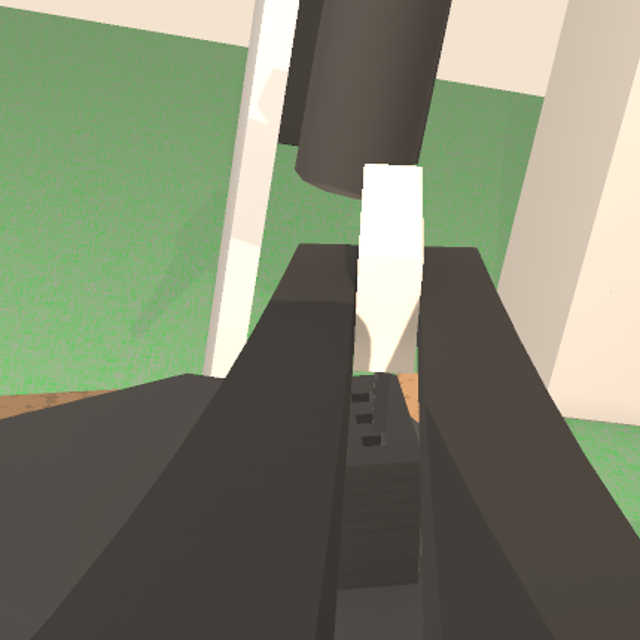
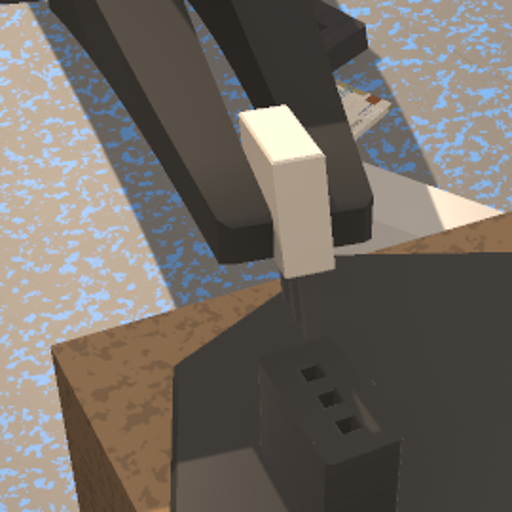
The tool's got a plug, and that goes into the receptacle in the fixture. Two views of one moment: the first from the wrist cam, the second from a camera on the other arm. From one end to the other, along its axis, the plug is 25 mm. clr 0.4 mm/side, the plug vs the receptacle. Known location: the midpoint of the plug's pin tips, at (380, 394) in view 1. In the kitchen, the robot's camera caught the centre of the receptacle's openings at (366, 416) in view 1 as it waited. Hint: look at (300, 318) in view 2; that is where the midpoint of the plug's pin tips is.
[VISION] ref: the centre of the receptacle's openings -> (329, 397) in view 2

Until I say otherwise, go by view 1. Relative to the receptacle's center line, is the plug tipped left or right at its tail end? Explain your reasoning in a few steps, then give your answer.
Leading end at (380, 394)
20 mm back along its center line: (389, 249)
If it were straight, that would be at (383, 228)
The difference has a component of 5.8 px right
At about 9.68 px/mm, that's 5.8 / 9.68 = 0.6 mm
Its tail end leans asin(0.6 / 20) = 2° that way, so its leading end points left
Answer: right

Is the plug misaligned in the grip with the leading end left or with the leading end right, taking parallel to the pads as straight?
left

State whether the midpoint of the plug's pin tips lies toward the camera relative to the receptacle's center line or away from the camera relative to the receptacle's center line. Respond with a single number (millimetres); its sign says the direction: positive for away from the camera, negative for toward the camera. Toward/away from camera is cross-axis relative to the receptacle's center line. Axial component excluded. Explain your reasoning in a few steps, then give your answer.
View 1: leading end at (380, 394), receptacle at (366, 416)
View 2: leading end at (300, 318), receptacle at (329, 397)
Let g be the gap along the axis, d the offset away from view 1's camera, and s the offset to the right in view 1
s ≈ 1.6 mm
In view 1 it looks 2.6 mm out along the axis: 0.86 g + 0.51 d = 2.6
In view 2 it looks 10.0 mm out along the axis: 0.7 g - 0.68 d - 0.23 s = 10.0
Solving: g = 7.5 mm, d = -7.5 mm
Answer: -7.5

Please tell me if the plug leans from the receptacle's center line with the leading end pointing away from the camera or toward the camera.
away

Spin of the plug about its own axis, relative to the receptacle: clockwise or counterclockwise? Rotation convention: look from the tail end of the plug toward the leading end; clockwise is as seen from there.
clockwise

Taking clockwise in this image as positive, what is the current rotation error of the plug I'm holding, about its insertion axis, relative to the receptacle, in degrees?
+9°
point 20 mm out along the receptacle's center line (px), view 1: (369, 265)
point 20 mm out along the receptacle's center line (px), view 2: (331, 278)
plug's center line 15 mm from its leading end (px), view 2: (288, 211)
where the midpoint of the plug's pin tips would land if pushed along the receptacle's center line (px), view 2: (300, 360)
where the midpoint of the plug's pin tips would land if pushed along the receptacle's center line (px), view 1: (379, 450)

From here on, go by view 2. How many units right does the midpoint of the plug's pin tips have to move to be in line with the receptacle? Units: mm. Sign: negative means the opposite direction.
3.8

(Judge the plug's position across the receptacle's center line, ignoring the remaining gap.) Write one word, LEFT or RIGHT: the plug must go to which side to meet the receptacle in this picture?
RIGHT
